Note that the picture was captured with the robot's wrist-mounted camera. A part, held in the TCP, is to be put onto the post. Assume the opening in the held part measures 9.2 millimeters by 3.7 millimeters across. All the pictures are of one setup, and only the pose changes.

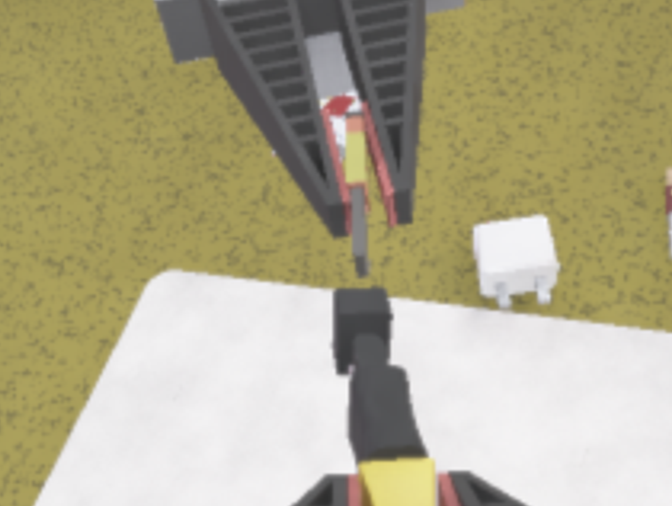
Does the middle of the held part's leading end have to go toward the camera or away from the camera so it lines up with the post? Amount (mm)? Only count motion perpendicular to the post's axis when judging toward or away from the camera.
toward, 5 mm
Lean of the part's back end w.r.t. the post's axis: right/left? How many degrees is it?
right, 6°
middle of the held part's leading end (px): (358, 318)
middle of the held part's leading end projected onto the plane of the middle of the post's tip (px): (357, 280)
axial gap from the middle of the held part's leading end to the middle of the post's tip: 13 mm

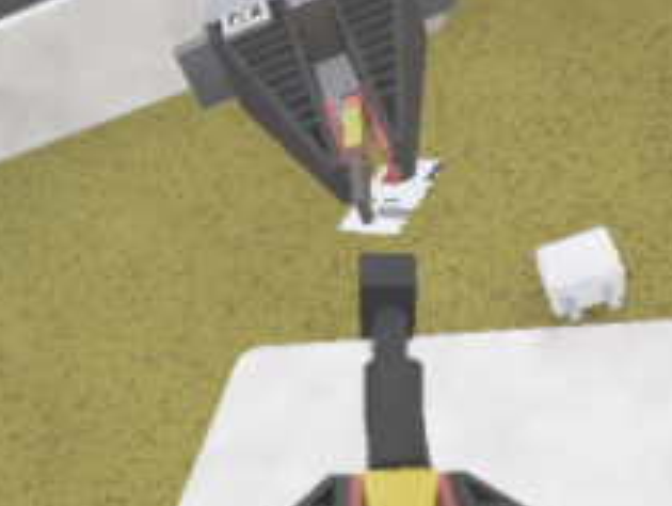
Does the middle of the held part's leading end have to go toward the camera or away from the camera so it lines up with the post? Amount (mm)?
away, 1 mm
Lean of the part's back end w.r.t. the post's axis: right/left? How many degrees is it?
left, 1°
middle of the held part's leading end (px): (386, 280)
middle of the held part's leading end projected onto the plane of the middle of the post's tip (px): (379, 208)
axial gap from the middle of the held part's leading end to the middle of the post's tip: 30 mm

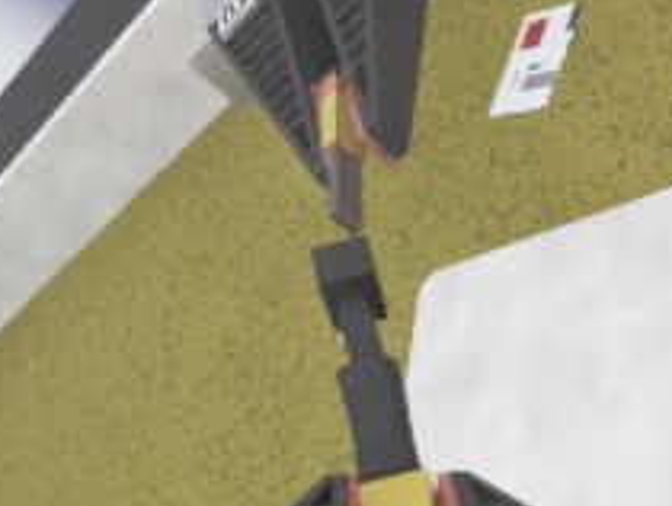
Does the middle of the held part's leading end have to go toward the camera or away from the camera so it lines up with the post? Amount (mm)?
0 mm
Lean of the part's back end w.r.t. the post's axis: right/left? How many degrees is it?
right, 9°
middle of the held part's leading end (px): (346, 265)
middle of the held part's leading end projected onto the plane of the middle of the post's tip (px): (345, 225)
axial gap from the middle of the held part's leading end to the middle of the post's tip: 13 mm

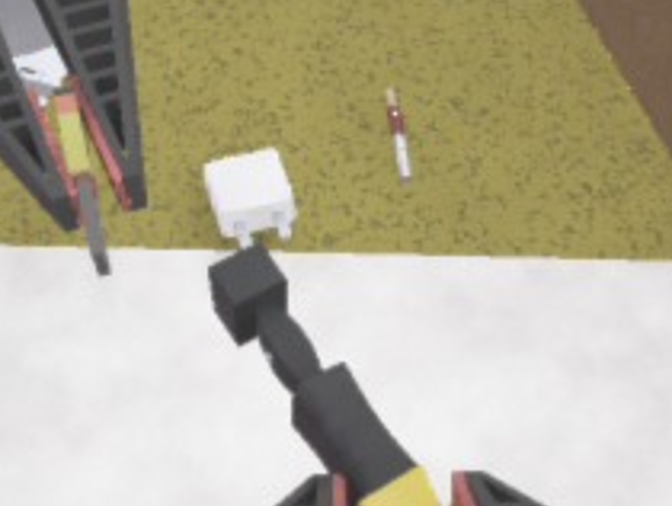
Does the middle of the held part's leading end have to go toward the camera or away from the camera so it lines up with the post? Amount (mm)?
away, 15 mm
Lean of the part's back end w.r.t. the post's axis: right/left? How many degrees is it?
right, 17°
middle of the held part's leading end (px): (236, 277)
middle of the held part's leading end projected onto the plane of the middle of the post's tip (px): (211, 195)
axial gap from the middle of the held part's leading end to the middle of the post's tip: 23 mm
